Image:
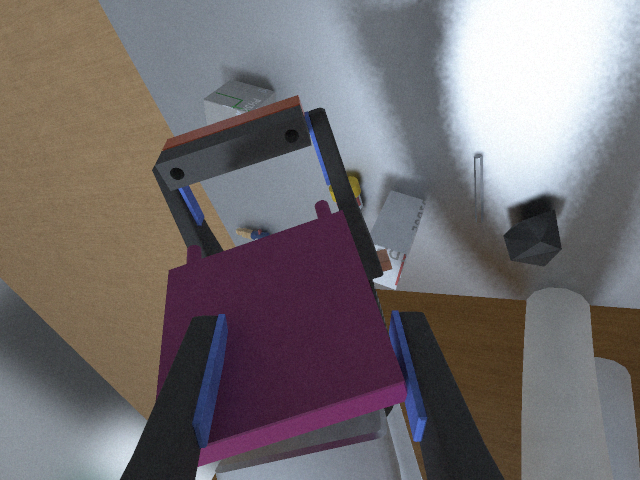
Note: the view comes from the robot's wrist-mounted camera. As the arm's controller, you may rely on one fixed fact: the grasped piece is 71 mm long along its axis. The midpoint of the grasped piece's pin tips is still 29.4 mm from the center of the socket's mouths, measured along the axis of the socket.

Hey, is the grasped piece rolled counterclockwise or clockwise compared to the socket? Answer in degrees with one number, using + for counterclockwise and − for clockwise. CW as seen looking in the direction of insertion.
-0.1
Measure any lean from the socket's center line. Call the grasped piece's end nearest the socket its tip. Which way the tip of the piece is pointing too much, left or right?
It points too much to the left.
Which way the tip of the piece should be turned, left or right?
It should be turned to the right.
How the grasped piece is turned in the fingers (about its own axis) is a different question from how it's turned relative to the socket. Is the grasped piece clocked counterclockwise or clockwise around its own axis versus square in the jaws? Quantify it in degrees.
Counterclockwise, 16.4°
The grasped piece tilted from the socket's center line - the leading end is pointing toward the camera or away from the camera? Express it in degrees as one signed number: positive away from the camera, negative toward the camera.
-4.7
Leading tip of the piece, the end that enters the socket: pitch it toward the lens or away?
Away
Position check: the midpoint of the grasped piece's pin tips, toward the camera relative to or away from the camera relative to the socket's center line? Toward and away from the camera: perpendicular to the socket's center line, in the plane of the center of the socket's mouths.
Away
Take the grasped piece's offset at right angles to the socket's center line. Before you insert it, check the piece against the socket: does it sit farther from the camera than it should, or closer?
Farther
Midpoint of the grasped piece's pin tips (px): (257, 226)
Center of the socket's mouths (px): (233, 155)
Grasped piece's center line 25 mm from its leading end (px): (263, 280)
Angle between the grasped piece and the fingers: 13.2°
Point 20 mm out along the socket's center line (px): (229, 181)
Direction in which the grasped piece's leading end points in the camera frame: [-0.19, -0.67, 0.72]
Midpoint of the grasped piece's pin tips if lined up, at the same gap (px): (227, 195)
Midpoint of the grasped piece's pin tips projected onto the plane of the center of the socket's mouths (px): (259, 184)
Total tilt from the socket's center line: 8.1°
